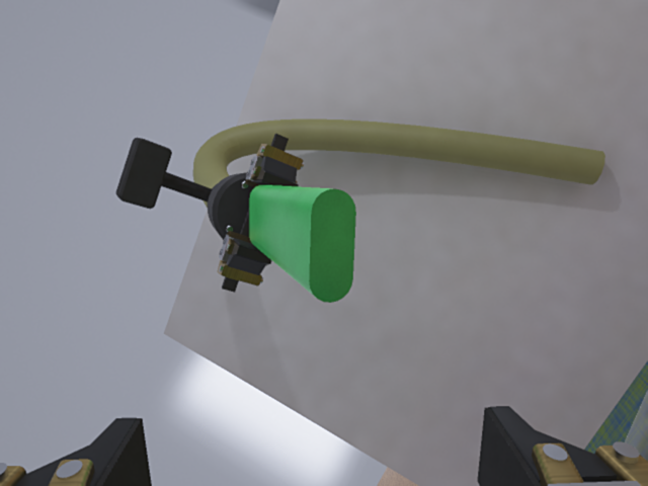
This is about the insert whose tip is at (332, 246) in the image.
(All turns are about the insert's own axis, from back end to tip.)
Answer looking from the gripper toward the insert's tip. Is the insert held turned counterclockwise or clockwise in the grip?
clockwise
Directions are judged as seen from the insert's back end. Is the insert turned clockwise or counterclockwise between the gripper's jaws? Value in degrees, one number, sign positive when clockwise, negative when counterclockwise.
19
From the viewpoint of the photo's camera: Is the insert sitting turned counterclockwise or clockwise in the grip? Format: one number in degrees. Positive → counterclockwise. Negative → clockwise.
19
